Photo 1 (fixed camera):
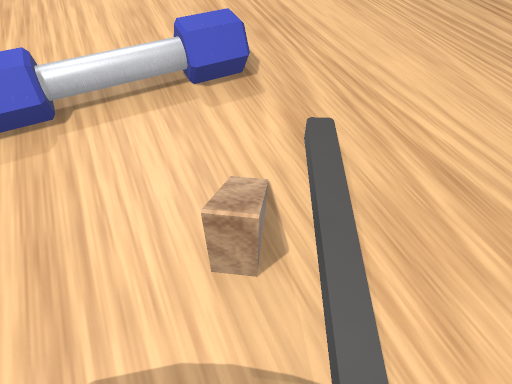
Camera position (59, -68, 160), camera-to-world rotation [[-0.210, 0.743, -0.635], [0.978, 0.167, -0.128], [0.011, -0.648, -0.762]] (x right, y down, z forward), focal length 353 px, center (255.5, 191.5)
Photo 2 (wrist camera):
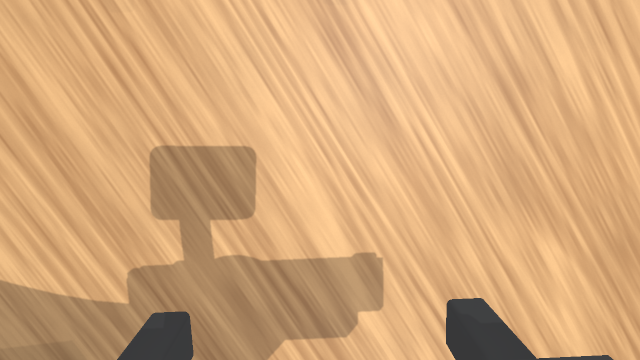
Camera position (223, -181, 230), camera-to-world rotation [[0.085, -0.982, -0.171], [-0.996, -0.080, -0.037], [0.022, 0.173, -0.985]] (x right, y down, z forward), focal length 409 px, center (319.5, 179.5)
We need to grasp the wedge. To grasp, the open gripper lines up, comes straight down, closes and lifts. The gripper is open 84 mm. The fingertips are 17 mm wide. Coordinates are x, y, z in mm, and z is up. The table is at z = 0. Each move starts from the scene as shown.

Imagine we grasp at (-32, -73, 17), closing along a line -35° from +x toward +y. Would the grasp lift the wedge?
No.

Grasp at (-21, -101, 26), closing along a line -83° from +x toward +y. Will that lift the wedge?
Yes.

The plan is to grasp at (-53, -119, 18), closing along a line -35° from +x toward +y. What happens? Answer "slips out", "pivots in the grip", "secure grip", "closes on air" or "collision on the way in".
slips out

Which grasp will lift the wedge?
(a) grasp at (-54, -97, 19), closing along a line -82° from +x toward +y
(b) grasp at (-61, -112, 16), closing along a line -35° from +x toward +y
(a)

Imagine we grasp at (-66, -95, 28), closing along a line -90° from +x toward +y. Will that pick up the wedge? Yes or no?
No

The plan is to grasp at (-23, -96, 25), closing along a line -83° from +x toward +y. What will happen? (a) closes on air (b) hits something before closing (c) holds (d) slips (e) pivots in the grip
c

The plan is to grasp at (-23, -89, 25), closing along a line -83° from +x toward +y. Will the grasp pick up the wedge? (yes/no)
yes

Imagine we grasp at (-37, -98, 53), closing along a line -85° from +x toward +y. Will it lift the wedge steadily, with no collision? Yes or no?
No

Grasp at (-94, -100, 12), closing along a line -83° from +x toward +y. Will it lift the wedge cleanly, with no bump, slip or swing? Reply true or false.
false
